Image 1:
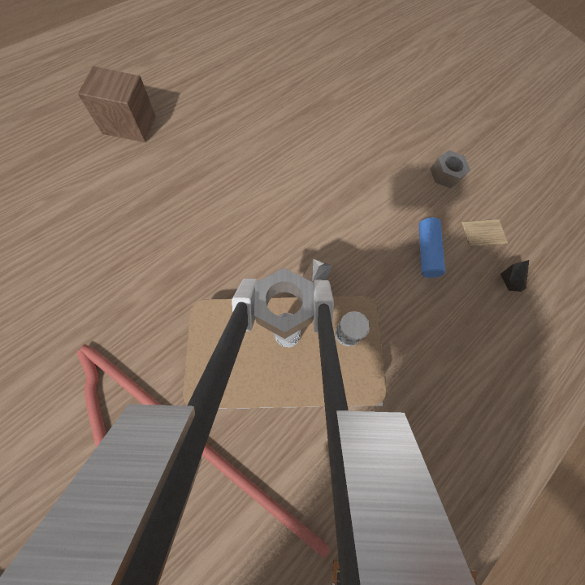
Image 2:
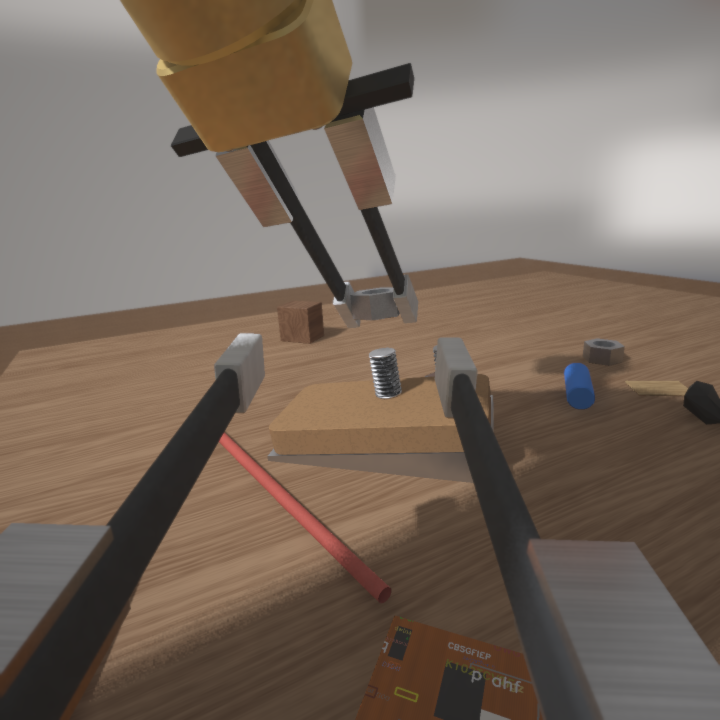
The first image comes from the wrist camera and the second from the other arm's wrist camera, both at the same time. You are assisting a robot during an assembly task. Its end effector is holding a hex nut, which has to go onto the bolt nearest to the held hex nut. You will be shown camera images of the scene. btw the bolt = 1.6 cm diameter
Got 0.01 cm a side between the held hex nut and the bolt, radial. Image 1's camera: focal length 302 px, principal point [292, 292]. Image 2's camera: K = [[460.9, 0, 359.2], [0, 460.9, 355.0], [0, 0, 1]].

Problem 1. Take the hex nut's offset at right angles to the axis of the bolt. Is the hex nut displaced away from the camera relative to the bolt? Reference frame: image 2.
Yes
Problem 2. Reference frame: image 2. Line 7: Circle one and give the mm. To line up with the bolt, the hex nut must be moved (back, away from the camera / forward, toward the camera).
Forward, toward the camera, 4 mm
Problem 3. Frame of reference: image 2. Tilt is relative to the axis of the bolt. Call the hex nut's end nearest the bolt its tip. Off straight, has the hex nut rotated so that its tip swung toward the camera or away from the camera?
Toward the camera
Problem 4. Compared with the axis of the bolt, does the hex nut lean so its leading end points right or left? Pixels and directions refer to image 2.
left
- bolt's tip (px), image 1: [286, 326]
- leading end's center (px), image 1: [284, 308]
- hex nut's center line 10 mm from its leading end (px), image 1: [284, 301]
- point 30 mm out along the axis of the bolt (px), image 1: [283, 312]
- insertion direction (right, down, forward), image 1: [0.02, 0.31, 0.95]
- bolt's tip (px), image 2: [381, 351]
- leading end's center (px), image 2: [378, 315]
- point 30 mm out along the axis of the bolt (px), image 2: [373, 300]
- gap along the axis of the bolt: 20 mm
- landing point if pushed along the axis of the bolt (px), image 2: [383, 349]
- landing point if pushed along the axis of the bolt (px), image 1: [286, 318]
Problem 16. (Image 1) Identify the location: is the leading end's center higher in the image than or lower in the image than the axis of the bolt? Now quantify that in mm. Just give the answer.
5 mm higher
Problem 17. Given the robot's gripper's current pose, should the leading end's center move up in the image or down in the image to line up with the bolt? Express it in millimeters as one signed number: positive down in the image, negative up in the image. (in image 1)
5
